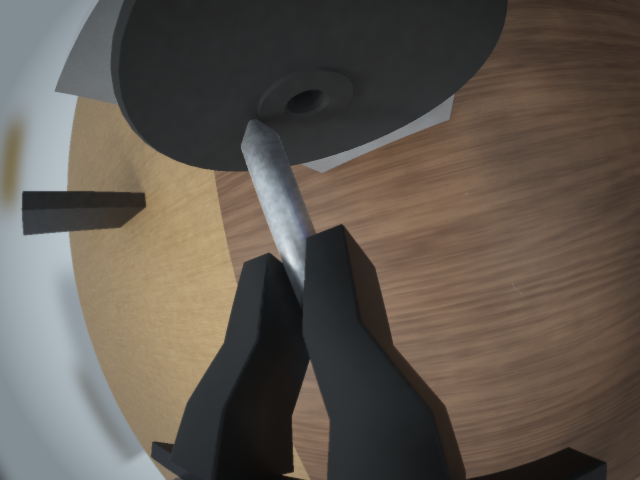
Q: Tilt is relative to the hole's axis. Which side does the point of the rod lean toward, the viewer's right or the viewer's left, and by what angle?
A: The viewer's left, 2°
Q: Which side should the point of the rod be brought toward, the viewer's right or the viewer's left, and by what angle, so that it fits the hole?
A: The viewer's right, 2°
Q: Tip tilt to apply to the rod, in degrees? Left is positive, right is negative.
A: -2°
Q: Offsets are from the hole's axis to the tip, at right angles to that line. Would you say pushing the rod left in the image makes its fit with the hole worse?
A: Yes
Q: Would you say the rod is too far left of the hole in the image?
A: Yes
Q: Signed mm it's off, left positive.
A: 15.1 mm
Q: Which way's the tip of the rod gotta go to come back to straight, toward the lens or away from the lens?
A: Away
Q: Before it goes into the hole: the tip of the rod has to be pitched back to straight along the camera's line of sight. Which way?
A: Away from the lens
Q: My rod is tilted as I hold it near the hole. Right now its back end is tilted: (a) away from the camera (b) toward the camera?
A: a
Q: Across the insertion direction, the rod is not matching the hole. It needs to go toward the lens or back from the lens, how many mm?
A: Back from the lens, 1.3 mm.
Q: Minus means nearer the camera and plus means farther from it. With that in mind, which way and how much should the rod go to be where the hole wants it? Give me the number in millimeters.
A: +1.3 mm
